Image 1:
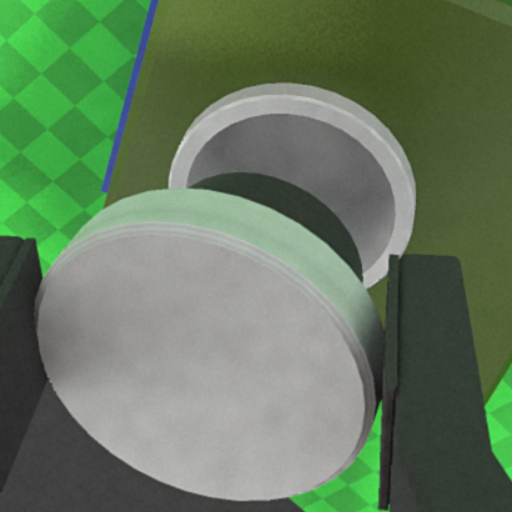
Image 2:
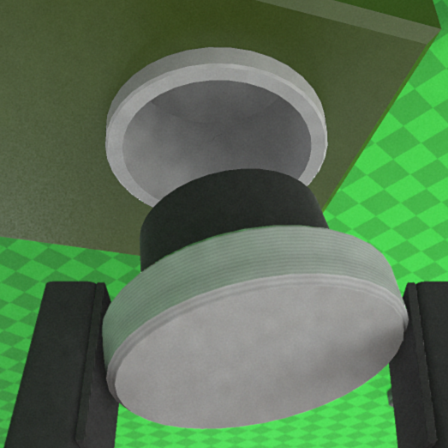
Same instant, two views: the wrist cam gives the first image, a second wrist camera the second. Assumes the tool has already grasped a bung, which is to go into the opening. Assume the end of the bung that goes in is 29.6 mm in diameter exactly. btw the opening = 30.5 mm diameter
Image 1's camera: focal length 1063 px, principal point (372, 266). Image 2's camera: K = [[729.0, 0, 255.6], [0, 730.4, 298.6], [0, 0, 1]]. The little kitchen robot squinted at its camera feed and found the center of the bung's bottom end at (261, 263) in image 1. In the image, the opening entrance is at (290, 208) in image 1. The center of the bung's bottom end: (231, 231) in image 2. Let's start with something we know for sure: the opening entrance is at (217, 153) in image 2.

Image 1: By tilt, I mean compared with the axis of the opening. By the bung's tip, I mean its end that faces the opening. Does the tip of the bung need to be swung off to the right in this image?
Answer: No.
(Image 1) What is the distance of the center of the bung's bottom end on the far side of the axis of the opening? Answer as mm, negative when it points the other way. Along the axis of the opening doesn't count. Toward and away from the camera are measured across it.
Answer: -0.5
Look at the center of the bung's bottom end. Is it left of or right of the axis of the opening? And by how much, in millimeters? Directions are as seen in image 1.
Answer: 1.6 mm left
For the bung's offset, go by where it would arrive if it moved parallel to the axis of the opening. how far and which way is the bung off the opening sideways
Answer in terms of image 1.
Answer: 1.6 mm left
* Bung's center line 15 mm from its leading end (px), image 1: (222, 333)
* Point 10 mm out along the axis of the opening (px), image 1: (278, 247)
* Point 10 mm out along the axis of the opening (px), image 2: (220, 201)
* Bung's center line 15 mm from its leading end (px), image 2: (250, 315)
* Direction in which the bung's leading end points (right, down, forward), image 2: [-0.20, -0.83, 0.51]
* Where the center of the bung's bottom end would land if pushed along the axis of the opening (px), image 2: (226, 157)
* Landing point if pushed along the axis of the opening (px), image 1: (280, 202)
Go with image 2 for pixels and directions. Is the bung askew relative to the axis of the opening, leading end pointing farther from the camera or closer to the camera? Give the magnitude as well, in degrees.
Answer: 0 degrees
